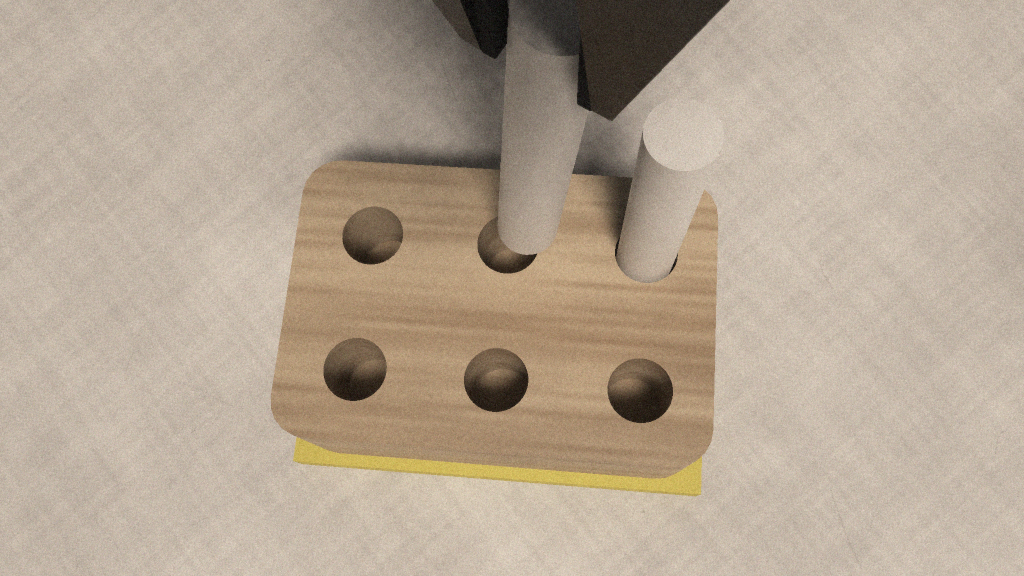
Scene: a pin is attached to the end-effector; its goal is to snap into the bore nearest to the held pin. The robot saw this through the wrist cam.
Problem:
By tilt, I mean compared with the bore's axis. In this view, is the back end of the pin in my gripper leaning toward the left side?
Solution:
No
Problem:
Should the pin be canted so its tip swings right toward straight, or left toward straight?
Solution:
Right
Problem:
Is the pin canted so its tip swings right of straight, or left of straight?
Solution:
Left
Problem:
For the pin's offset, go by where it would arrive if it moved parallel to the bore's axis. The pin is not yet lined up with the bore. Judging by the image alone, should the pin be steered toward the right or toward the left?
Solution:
Toward the left
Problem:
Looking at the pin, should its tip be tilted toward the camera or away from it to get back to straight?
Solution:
toward
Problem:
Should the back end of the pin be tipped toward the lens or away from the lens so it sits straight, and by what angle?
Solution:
Away from the lens, 2.2°
